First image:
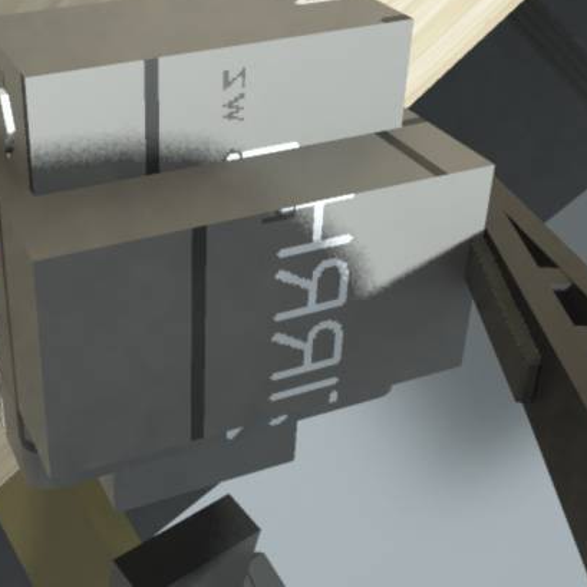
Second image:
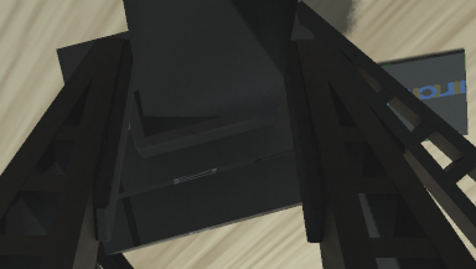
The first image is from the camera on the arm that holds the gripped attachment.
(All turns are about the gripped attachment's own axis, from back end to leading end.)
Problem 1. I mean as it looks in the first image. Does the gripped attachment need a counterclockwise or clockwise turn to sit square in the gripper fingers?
clockwise

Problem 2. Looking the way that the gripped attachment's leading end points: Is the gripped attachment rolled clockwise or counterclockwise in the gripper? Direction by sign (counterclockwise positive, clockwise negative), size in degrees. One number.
24

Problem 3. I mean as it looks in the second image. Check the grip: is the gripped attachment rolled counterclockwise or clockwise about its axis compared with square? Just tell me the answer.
clockwise
